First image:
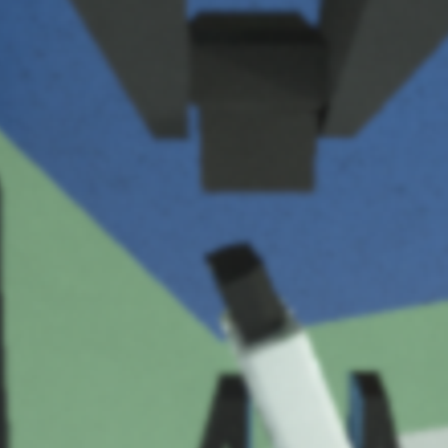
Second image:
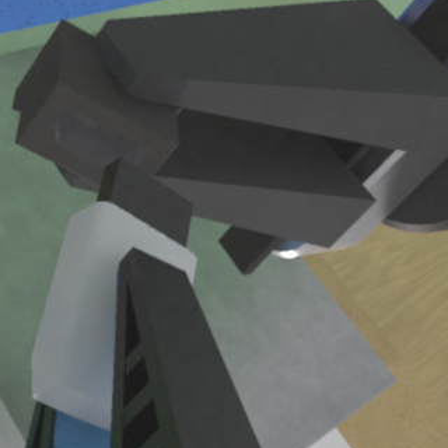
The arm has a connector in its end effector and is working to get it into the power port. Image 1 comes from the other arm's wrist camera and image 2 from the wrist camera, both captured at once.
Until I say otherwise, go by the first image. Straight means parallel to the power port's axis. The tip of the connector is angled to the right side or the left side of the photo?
It is angled to the left side.
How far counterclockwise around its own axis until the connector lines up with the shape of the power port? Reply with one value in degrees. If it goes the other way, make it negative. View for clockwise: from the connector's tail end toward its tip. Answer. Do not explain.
+8
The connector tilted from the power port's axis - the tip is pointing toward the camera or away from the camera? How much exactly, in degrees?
toward, 1°
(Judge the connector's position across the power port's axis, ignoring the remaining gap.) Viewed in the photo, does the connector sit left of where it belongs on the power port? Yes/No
Yes
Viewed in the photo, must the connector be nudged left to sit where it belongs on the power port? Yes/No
No
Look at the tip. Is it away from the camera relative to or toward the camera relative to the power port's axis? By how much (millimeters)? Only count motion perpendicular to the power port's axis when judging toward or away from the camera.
toward, 8.7 mm
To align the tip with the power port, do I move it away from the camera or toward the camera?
away
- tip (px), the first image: (233, 259)
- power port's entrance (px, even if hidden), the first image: (253, 172)
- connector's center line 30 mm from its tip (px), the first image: (297, 417)
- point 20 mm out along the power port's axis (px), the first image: (252, 289)
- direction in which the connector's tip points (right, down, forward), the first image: [-0.35, -0.86, -0.36]
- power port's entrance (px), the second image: (97, 144)
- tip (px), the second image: (145, 187)
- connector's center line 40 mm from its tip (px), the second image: (100, 392)
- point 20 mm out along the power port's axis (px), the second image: (94, 207)
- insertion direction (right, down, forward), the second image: [-0.04, -0.56, 0.83]
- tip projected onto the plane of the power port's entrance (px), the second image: (143, 151)
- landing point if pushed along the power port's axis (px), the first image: (233, 185)
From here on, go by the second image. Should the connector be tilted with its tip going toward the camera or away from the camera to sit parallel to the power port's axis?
away
